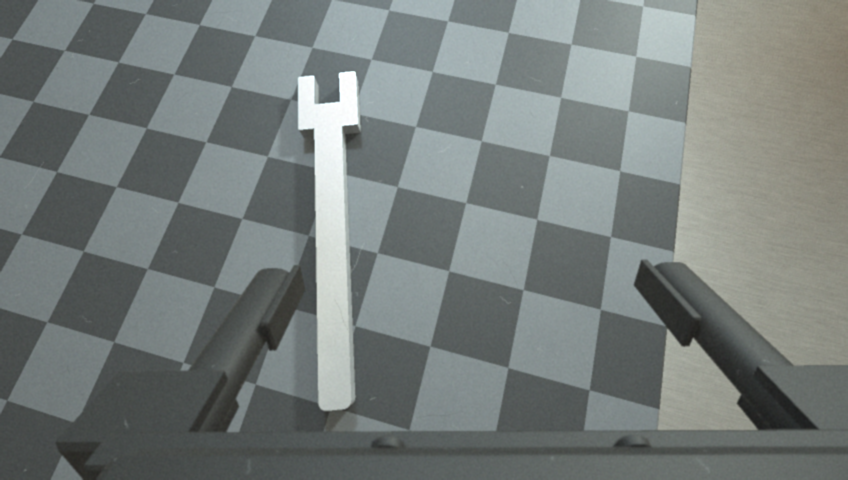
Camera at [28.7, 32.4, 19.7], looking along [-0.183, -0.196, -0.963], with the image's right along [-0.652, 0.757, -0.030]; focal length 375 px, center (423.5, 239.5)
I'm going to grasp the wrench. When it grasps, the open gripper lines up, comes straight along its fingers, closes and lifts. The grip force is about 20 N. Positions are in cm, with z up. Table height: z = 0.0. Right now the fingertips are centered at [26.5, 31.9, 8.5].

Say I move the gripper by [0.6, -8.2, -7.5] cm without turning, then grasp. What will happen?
It's held firmly, and lifts cleanly.

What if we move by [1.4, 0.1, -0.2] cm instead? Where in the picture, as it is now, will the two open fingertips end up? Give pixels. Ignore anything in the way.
[275, 316] and [608, 312]

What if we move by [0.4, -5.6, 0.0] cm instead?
[177, 178] and [480, 171]

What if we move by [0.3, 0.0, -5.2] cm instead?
[339, 302] and [570, 299]

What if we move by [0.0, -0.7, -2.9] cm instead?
[317, 278] and [580, 274]

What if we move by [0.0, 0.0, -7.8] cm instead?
[355, 303] and [555, 300]

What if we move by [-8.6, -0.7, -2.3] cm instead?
[461, 117] and [710, 110]
